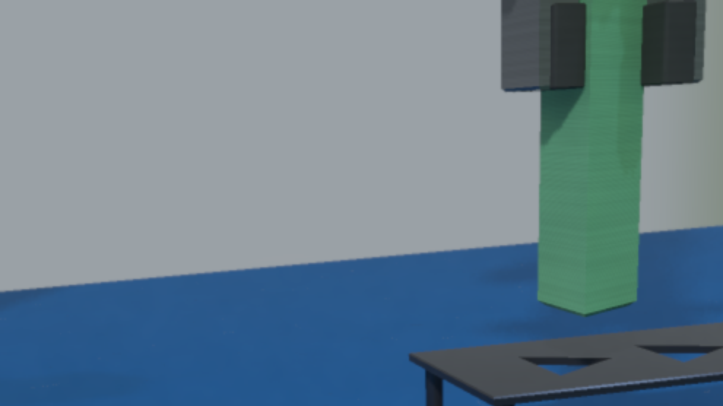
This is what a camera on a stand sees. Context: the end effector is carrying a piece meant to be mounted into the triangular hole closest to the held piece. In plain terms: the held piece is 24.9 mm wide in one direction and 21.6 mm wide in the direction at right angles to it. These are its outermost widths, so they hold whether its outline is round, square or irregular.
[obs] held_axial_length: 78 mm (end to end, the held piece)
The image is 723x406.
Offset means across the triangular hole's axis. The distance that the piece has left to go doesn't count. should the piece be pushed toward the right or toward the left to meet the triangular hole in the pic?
toward the left
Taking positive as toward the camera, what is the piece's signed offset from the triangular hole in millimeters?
+8.8 mm
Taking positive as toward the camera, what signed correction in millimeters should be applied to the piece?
-8.8 mm
